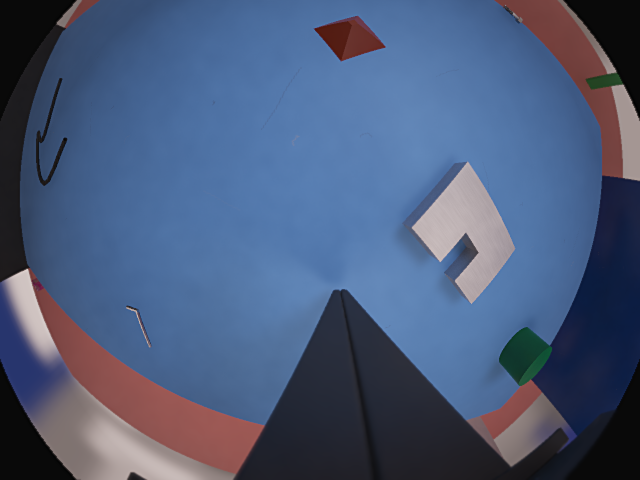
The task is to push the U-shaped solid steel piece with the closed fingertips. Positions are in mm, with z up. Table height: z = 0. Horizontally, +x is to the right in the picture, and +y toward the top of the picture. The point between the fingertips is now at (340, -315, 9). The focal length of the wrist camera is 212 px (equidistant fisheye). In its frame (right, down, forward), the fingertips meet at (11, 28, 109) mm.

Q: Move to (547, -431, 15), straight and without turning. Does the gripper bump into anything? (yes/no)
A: yes

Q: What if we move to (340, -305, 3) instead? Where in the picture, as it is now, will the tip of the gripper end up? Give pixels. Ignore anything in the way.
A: (339, 270)
